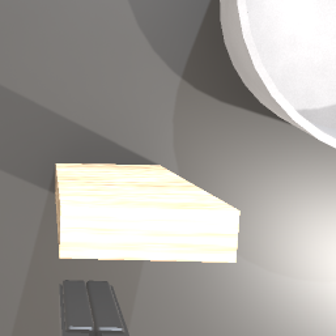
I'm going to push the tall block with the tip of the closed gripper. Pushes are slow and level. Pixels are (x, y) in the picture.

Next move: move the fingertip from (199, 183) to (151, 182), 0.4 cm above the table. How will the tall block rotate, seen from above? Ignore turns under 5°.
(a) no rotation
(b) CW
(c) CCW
a
